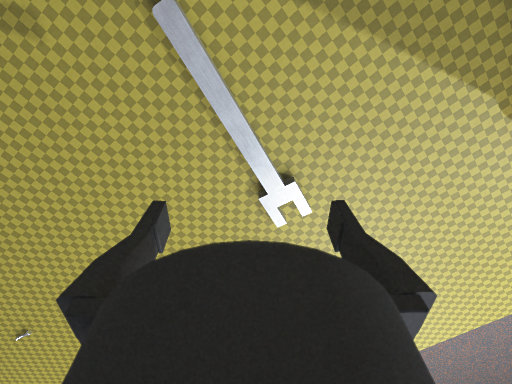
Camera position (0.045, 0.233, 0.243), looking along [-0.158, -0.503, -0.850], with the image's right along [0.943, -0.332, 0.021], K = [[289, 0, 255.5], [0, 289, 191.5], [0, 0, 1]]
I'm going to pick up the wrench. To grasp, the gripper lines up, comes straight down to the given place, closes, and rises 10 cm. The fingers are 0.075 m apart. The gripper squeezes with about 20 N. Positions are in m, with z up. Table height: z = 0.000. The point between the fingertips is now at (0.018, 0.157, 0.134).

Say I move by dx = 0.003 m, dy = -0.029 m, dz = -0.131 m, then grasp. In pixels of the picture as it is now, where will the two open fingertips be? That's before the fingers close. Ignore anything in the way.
(221, 152) and (304, 152)

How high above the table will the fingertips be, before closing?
0.003 m

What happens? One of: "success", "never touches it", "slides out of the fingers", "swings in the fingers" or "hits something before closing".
success

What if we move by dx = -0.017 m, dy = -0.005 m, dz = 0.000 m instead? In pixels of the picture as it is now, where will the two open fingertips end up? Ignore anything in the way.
(141, 233) and (296, 232)

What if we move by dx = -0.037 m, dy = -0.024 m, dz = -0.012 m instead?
(135, 253) and (268, 252)

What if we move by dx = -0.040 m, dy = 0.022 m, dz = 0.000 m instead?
(66, 204) and (232, 203)

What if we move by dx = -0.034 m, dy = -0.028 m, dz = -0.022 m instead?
(149, 244) and (274, 243)
